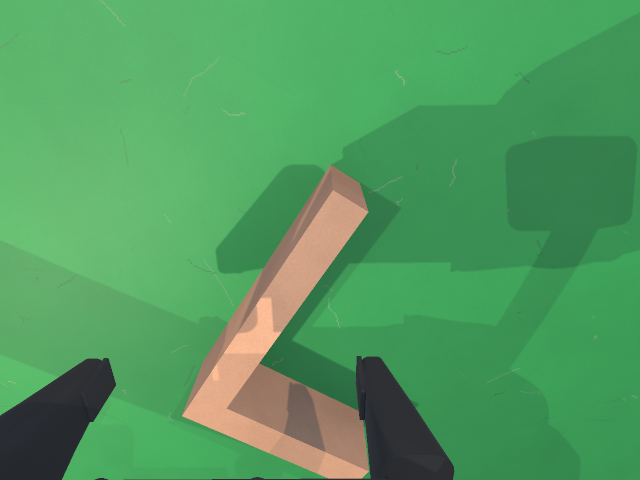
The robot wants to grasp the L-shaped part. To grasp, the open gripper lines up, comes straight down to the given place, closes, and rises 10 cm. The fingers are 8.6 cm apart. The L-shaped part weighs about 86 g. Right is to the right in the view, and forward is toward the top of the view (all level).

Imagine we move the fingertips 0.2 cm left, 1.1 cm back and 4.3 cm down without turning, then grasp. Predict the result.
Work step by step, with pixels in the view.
Open fingertips: (156, 322) and (342, 321)
Their height above the table: 0.8 cm
Way in: clear.
The fingers overlap it by 2.7 cm from their tips.
Width at the pads: 2.5 cm
Once gripped, the pads press on it head-on.
Weight: about 86 g
Center of mass: (279, 351), 1.7 cm horizontally from the middle of where it's gripped
The pads can hold that.
Answer: It's held firmly, and lifts cleanly.

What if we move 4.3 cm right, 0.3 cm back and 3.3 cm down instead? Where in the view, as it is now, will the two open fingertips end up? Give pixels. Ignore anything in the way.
(250, 322) and (450, 321)

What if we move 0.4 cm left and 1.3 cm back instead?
(109, 399) and (343, 398)

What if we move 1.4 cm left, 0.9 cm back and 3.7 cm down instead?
(124, 328) and (317, 326)

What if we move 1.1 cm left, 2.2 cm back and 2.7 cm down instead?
(127, 366) and (323, 365)

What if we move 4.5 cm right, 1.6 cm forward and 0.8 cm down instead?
(239, 320) and (482, 318)

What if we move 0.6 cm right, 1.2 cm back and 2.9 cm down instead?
(164, 344) and (364, 342)
